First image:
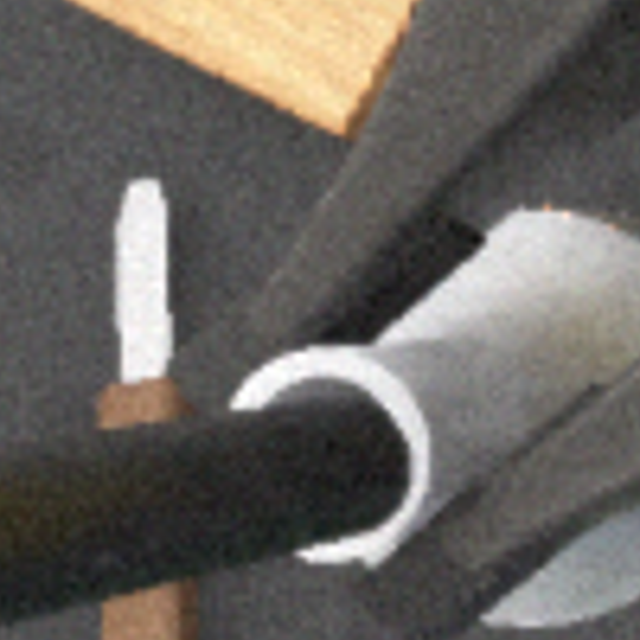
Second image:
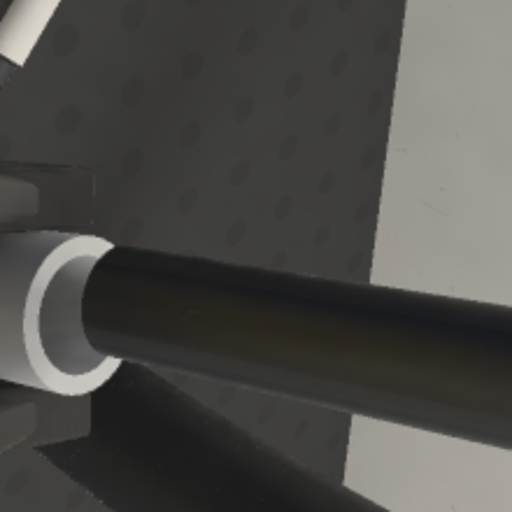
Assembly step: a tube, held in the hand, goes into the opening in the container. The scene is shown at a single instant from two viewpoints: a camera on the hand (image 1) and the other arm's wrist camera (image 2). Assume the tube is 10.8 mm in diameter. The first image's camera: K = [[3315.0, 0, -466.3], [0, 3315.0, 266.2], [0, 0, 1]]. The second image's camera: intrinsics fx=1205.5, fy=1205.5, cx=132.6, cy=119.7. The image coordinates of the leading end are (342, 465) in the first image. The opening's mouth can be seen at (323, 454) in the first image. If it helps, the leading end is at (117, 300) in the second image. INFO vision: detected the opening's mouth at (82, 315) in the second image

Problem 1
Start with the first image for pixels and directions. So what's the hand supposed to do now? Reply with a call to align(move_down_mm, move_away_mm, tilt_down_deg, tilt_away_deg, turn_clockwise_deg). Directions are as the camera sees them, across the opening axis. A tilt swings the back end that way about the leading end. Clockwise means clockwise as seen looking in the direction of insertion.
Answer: align(-1.1, 3.4, 0, -5, 0)
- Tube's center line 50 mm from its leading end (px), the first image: (51, 524)
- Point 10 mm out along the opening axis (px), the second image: (155, 328)
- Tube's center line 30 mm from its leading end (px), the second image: (400, 355)
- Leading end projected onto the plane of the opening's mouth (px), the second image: (66, 292)
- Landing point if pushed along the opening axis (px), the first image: (369, 460)
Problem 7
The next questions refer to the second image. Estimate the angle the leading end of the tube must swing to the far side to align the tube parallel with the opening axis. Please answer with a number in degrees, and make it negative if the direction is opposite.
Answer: +4.6
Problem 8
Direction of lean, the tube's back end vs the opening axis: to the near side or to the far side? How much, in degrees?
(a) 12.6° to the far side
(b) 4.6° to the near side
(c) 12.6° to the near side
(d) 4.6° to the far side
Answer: d
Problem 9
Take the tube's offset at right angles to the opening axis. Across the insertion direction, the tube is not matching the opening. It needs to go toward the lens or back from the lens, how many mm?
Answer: Back from the lens, 2.9 mm.
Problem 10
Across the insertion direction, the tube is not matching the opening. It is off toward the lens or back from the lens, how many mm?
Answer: Toward the lens, 2.9 mm.
